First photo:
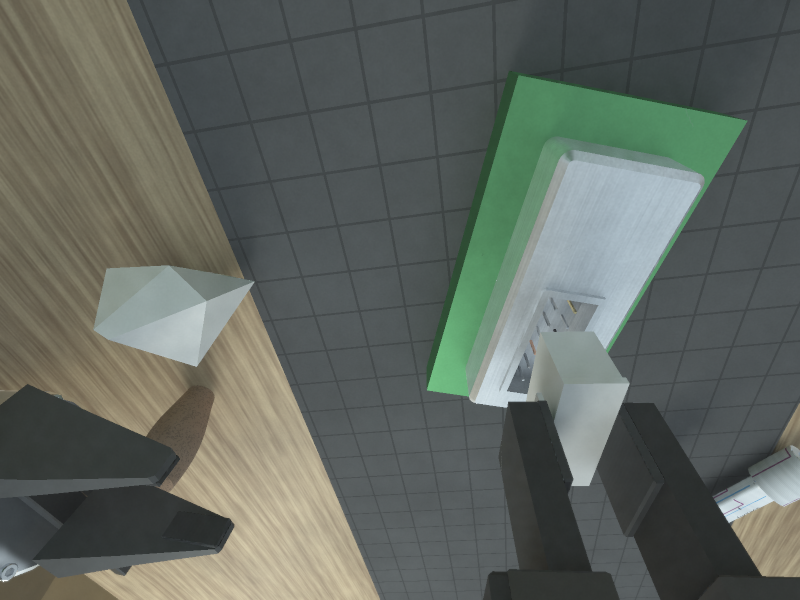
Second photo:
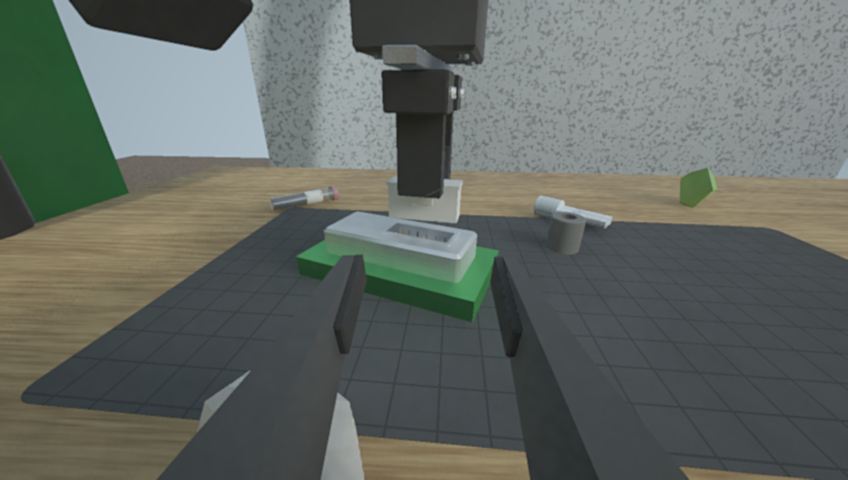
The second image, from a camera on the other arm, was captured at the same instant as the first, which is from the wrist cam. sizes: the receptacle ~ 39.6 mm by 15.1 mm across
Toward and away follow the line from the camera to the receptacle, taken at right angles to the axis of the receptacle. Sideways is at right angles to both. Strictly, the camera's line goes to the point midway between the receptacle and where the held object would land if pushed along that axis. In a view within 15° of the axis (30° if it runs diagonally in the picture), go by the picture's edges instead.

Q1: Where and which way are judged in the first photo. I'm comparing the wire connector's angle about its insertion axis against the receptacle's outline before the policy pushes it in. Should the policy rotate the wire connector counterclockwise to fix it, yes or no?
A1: No.
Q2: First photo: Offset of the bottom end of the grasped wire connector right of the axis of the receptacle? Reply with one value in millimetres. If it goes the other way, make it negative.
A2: -2.0
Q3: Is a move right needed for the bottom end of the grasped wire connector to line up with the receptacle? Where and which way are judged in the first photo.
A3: yes
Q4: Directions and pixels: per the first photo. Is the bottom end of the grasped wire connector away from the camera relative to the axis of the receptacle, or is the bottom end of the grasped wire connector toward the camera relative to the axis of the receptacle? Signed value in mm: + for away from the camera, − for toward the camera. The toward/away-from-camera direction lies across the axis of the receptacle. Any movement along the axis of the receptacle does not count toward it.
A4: 2.2
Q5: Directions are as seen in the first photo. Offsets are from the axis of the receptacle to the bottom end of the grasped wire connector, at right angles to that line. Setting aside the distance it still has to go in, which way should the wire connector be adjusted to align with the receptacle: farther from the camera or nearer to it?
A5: Nearer
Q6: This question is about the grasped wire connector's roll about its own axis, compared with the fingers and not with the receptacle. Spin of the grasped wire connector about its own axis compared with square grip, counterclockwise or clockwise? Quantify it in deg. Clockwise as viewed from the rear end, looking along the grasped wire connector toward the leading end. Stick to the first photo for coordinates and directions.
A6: 0.0 degrees
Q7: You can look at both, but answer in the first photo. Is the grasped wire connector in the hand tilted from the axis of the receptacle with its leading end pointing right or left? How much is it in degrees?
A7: left, 1.4 degrees
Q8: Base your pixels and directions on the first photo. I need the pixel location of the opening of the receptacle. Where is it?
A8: (548, 351)
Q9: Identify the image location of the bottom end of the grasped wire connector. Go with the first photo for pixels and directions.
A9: (553, 382)
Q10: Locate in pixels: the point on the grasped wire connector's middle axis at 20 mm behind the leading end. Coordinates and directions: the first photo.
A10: (576, 437)
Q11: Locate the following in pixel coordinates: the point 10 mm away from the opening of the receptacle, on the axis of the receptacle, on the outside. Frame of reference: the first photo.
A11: (557, 373)
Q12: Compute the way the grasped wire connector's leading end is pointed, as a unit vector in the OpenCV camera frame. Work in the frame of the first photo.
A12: [0.01, -0.55, 0.83]
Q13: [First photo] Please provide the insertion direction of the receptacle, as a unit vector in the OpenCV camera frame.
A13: [0.04, -0.56, 0.83]
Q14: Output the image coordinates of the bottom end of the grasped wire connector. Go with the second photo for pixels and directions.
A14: (424, 216)
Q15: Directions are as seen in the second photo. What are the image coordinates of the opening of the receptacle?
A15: (420, 232)
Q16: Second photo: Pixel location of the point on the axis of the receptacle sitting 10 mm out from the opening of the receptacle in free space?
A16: (420, 216)
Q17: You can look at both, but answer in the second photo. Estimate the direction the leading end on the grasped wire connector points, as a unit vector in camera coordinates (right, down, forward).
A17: [-0.01, 0.92, 0.40]
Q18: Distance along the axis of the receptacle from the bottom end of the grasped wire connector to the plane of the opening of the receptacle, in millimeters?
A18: 10.7 mm
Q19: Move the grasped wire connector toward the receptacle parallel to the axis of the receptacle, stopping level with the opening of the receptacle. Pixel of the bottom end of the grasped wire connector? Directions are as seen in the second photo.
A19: (424, 233)
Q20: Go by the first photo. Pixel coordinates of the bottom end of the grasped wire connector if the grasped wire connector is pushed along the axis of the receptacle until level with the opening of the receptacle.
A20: (544, 358)
